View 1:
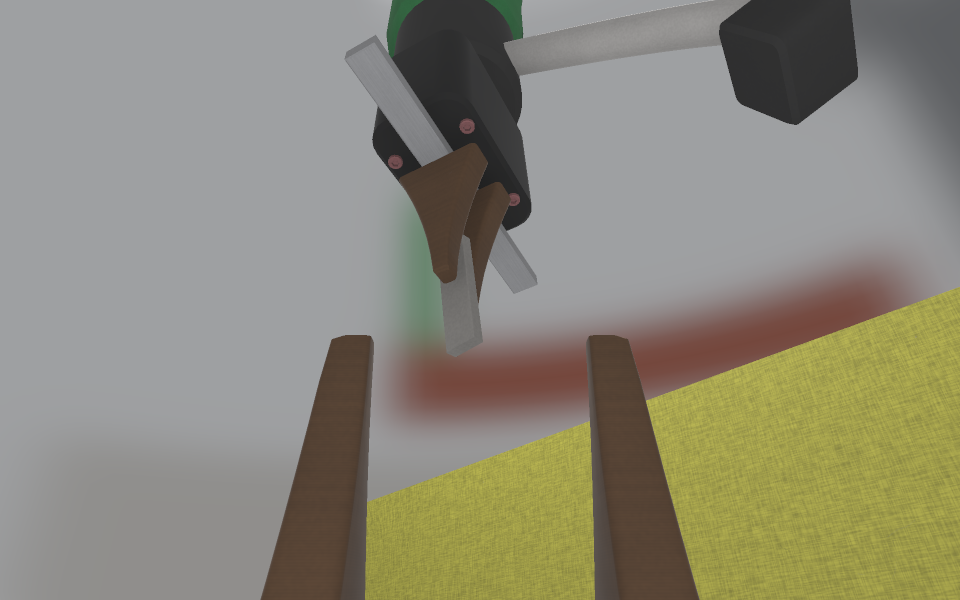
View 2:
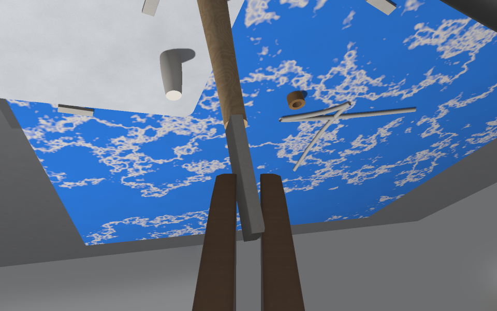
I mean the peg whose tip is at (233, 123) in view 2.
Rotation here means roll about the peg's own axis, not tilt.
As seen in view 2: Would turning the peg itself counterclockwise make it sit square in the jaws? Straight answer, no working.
Yes
